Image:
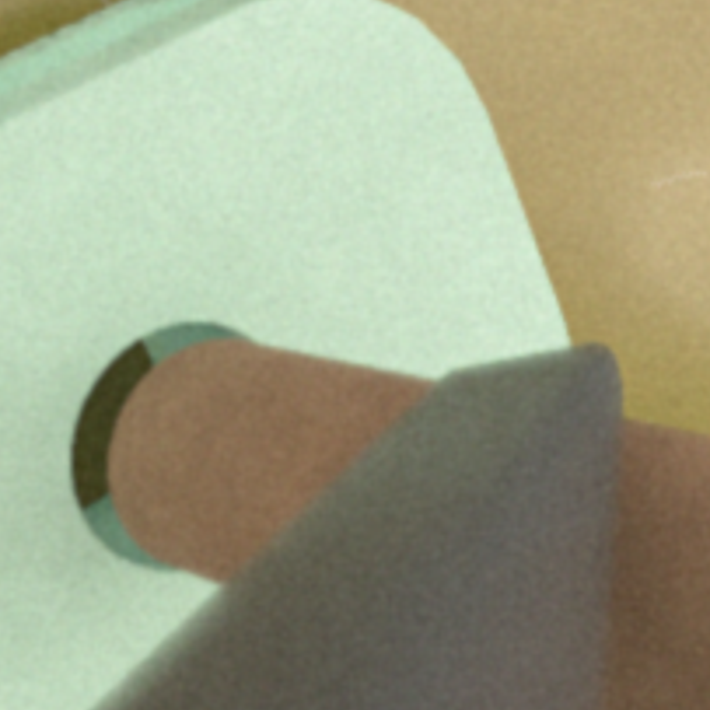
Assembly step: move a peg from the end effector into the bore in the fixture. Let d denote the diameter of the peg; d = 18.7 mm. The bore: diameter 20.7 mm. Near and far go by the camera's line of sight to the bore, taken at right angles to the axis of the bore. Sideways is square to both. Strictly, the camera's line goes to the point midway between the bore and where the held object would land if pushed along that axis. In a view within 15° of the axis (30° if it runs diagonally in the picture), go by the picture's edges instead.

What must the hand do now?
It's lined up and straight, so slide it straight in.
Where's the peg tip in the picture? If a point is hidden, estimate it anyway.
(204, 450)
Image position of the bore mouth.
(188, 446)
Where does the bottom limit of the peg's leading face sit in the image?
(174, 539)
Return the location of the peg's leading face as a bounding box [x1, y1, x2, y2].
[120, 361, 283, 541]
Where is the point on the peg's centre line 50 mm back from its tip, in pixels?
(601, 568)
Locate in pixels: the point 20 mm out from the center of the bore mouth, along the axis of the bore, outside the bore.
(318, 484)
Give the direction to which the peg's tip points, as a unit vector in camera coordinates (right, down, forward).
[-0.68, -0.03, 0.74]
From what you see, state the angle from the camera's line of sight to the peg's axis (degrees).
30.6°
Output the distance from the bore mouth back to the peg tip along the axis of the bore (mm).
3 mm
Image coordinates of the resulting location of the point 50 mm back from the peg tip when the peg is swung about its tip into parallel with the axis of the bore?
(601, 568)
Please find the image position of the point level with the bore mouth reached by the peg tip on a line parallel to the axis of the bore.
(188, 446)
